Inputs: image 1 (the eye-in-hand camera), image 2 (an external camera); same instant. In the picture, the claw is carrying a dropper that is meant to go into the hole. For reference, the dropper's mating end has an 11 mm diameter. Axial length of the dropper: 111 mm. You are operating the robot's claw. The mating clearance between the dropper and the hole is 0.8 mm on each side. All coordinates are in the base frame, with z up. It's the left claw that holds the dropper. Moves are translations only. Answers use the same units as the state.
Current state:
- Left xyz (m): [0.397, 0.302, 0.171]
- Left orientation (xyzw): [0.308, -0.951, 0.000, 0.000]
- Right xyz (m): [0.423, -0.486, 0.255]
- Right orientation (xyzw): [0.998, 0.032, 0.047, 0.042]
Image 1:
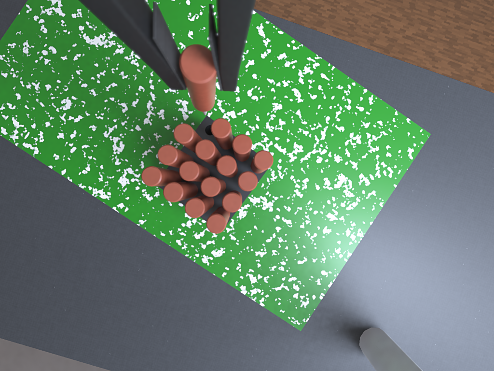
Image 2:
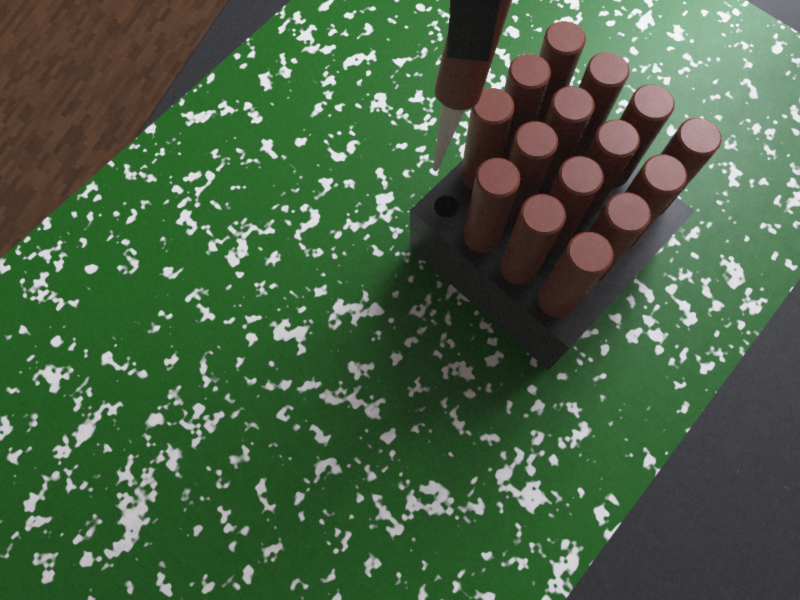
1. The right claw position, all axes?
[0.423, -0.486, 0.255]

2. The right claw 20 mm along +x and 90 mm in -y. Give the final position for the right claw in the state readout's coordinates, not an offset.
[0.443, -0.576, 0.255]

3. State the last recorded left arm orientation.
[0.308, -0.951, 0.000, 0.000]
